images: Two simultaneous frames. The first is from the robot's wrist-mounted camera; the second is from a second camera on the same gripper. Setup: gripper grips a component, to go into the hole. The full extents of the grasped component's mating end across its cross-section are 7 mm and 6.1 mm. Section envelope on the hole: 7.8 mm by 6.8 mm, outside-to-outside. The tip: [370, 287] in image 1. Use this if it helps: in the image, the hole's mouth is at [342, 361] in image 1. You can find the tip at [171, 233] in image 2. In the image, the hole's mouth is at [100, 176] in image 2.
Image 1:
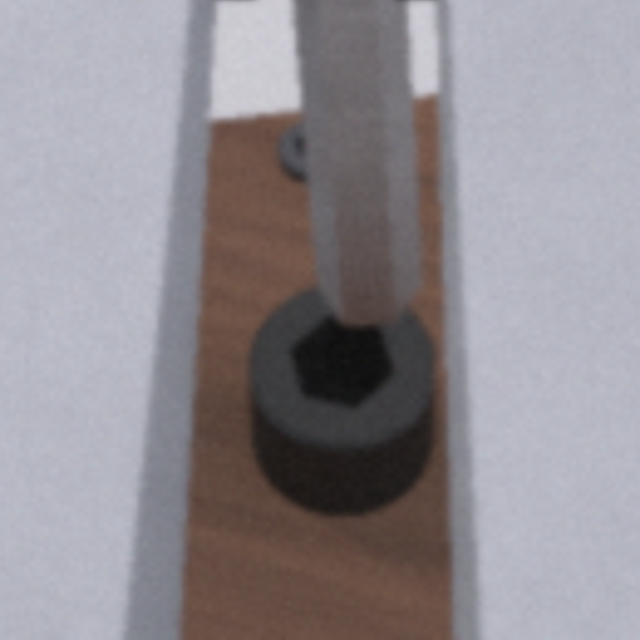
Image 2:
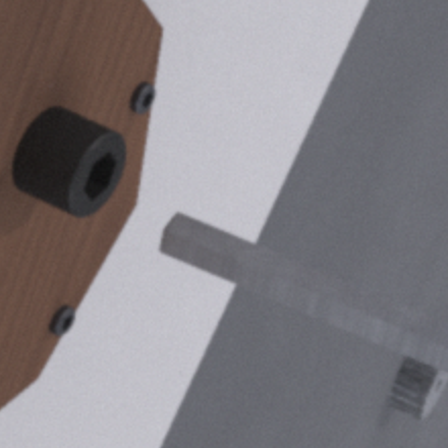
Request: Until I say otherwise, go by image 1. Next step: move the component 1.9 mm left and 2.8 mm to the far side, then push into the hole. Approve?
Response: No. Tilt the component's back end 2° right, pivoting on its tip. Turn it 14° clockwise, as seen from its back end. Then make that move, and guide it straight in.
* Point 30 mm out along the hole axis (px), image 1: [340, 104]
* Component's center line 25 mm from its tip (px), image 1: [353, 56]
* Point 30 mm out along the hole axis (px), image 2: [289, 263]
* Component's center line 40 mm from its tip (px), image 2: [434, 342]
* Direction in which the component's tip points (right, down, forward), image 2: [-0.92, -0.37, 0.11]
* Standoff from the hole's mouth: 13.5 mm
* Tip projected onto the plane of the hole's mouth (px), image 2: [86, 193]
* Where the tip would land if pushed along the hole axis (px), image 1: [369, 396]
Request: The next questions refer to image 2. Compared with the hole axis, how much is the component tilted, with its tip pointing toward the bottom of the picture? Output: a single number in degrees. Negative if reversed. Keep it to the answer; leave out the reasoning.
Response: 2
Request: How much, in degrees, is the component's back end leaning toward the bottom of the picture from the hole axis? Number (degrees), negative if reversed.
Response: -2
